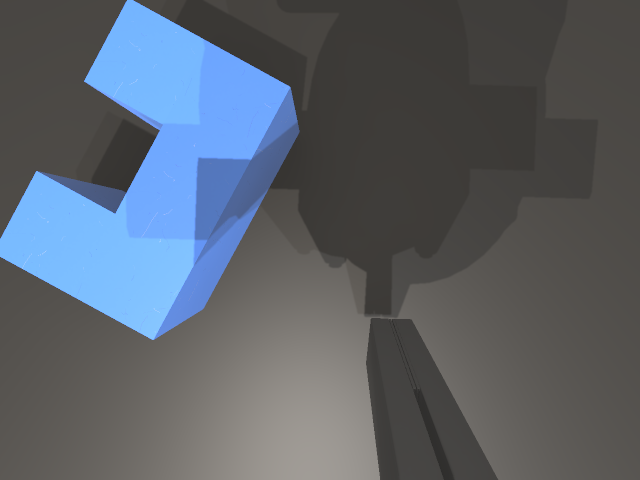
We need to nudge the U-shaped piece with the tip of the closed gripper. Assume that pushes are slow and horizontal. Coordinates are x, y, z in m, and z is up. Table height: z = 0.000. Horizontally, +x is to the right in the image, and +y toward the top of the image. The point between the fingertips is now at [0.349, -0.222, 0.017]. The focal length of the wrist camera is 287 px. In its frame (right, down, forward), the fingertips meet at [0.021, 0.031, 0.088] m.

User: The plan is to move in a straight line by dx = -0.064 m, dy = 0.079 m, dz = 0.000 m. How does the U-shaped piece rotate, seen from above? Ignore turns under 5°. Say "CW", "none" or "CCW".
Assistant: CCW
